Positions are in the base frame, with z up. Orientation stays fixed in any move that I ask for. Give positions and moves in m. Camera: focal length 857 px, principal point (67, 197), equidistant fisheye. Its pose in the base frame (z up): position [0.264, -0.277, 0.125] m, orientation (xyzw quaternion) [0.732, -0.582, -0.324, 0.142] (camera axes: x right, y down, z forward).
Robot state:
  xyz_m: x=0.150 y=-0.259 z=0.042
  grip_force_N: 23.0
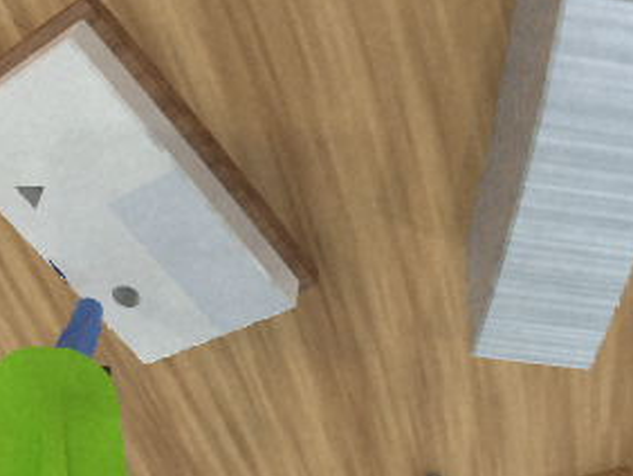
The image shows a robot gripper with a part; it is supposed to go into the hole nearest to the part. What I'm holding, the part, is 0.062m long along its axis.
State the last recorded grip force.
23.0 N
